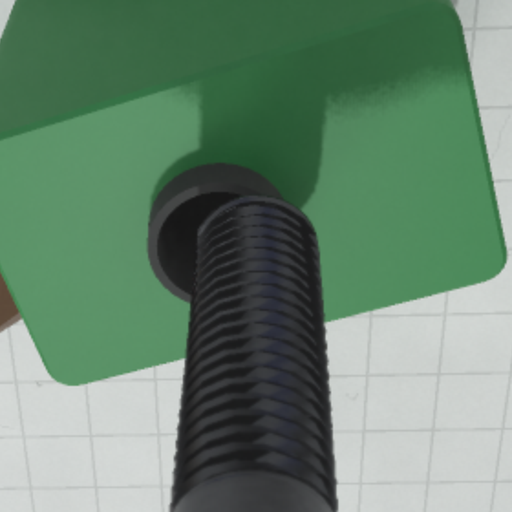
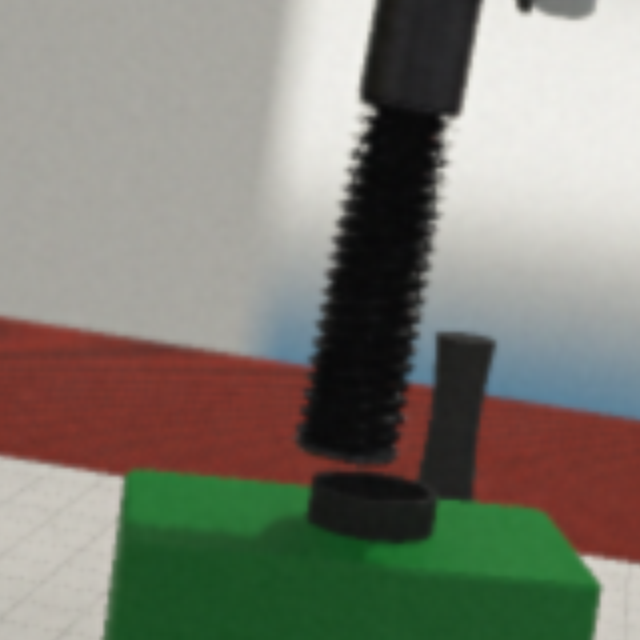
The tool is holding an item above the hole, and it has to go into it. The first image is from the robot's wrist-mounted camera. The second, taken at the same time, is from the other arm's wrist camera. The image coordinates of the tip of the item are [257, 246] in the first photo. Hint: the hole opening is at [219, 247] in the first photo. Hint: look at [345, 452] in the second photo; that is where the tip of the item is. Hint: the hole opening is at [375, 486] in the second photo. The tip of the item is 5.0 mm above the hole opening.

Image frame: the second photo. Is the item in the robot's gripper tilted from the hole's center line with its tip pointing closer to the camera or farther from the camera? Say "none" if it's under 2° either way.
none
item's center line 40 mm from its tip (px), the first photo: [254, 450]
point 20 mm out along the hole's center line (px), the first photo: [221, 332]
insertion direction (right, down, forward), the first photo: [0.03, -0.56, 0.83]
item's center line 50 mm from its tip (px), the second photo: [407, 118]
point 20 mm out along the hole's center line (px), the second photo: [393, 354]
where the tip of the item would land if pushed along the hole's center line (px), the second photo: [340, 485]
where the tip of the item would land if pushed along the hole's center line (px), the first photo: [255, 227]
